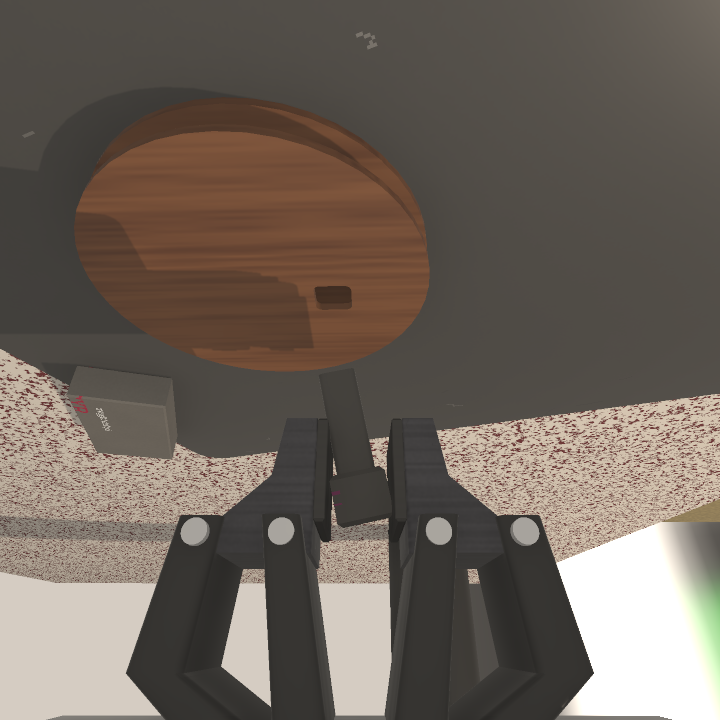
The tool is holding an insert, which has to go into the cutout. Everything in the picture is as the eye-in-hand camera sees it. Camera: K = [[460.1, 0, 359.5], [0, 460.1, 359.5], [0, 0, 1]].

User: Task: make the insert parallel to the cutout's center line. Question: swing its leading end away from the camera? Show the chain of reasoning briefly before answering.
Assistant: If it were straight, the insert would be seen about 61° from end-on
It's seen about 75° from end-on
Its back end leans 75 - 61 = 14° away from the camera, so its leading end points toward the camera
=> yes
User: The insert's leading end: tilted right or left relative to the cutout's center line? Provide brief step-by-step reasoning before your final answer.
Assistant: Leading end at (336, 375)
30 mm back along its center line: (362, 508)
If it were straight, that would be at (332, 506)
The difference has a component of 31.5 px right
At about 4.83 px/mm, that's 31.5 / 4.83 = 6.5 mm
Its back end leans asin(6.5 / 30) = 13° that way, so its leading end points left
=> left
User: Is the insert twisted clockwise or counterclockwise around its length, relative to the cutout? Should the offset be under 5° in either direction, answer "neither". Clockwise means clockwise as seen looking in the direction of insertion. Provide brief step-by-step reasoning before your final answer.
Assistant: Across its leading end, its midline runs from (319, 378) to (354, 372)
Matched to the cutout, that would run from (319, 379) to (354, 372)
So it's rolled about 1° clockwise
=> neither
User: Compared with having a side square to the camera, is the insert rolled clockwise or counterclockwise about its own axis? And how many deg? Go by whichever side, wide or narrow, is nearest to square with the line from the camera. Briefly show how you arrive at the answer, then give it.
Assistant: Across its leading end, its midline runs from (319, 378) to (354, 372)
Square to the camera, that would run from (319, 379) to (354, 372)
So it's rolled about 2° clockwise
=> clockwise, 2°
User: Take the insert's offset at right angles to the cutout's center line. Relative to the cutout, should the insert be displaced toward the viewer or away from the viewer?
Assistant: Toward the viewer
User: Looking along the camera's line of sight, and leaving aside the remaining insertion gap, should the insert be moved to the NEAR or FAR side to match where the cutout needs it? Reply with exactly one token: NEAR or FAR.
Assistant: NEAR
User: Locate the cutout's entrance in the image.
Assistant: (333, 298)
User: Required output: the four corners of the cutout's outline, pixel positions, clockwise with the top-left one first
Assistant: (312, 286), (350, 285), (352, 309), (316, 309)
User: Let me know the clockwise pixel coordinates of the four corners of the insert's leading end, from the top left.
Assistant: (318, 374), (354, 367), (354, 376), (320, 383)
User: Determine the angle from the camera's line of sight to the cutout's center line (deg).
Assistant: 51°
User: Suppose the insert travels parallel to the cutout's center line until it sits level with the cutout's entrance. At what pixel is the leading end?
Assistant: (338, 323)
